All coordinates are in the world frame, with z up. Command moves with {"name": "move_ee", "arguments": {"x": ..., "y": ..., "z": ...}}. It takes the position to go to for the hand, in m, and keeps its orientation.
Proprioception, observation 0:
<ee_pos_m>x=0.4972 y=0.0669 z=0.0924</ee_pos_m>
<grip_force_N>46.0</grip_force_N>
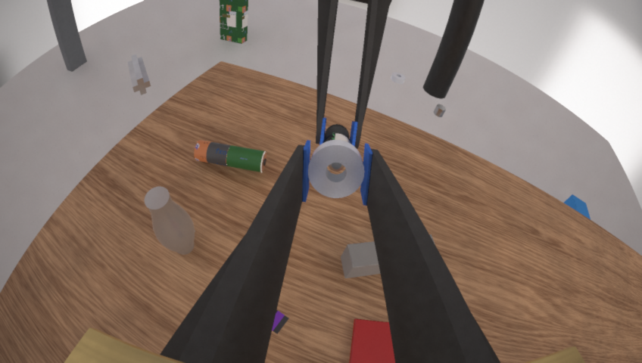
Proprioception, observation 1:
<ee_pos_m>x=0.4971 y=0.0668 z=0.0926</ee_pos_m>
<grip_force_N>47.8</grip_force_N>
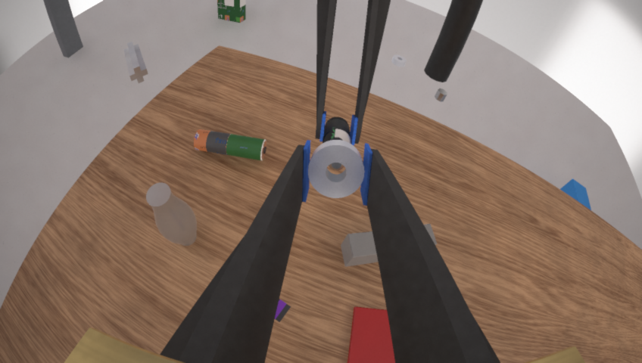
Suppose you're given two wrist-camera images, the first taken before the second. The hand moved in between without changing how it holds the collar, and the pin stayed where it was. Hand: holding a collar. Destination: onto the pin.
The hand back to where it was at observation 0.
{"name": "move_ee", "arguments": {"x": 0.4972, "y": 0.0669, "z": 0.0924}}
